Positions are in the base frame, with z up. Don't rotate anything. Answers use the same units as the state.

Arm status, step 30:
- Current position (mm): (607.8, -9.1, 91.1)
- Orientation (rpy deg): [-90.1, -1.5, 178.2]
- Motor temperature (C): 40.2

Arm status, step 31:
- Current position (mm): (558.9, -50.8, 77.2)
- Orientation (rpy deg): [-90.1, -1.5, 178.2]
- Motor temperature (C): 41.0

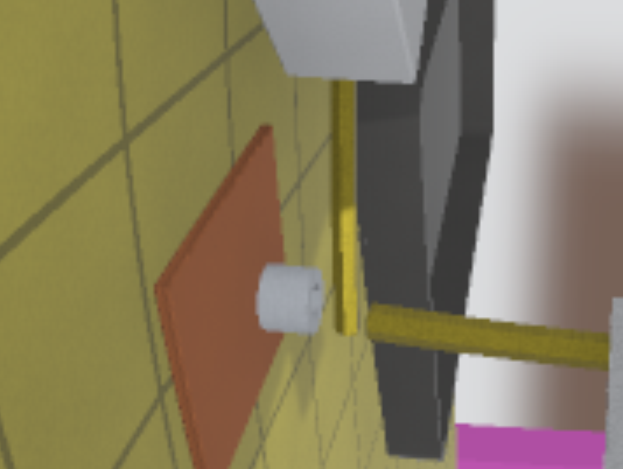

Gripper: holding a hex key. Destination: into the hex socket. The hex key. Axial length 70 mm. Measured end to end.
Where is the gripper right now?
(558.9, -50.8, 77.2)

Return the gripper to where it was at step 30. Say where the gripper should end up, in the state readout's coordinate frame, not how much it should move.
(607.8, -9.1, 91.1)
